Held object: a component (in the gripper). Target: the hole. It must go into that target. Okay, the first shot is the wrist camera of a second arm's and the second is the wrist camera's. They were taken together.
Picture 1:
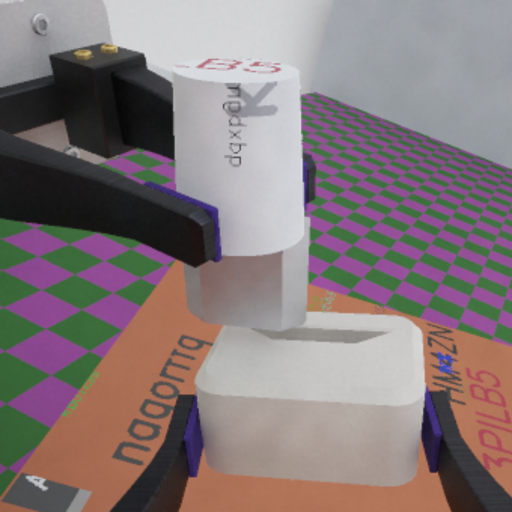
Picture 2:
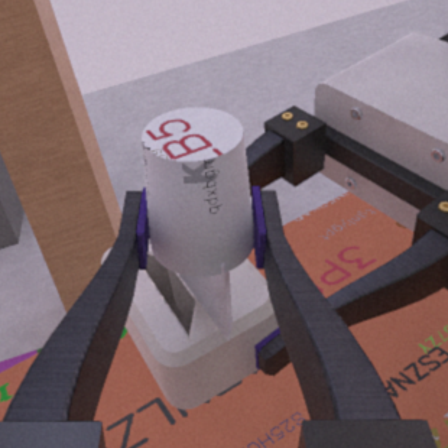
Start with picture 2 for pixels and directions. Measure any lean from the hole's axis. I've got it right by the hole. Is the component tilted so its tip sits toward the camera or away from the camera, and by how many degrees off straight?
Tip toward the camera, 4.9°
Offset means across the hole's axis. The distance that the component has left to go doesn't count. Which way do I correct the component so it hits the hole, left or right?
left
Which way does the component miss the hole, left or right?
right
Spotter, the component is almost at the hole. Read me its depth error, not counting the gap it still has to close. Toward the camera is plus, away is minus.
+13.0 mm
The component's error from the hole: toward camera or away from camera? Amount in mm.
Toward camera, 13.0 mm.
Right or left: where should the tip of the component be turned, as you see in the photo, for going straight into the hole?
right
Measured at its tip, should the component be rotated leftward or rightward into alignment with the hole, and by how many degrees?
Rightward, 3.3°
